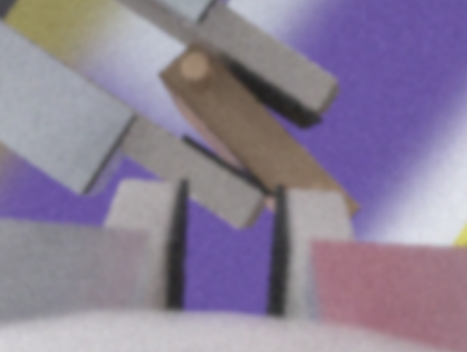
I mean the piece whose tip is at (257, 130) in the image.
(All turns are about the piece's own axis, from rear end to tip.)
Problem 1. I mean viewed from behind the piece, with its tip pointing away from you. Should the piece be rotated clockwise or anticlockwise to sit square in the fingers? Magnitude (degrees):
14° clockwise

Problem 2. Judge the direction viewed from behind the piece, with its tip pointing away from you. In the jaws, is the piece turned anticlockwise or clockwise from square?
Anticlockwise

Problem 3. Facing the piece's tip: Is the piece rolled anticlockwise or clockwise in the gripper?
Clockwise

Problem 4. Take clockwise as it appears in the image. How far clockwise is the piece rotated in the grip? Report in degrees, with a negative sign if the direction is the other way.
14
